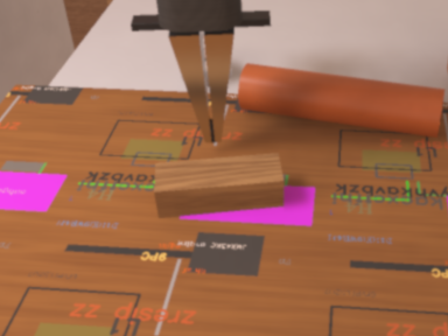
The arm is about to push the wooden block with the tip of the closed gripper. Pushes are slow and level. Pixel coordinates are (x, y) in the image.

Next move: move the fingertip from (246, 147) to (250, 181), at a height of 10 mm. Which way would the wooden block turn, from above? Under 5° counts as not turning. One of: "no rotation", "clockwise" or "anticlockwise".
clockwise

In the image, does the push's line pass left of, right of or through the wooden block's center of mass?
Right of it

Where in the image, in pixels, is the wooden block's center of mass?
(219, 185)
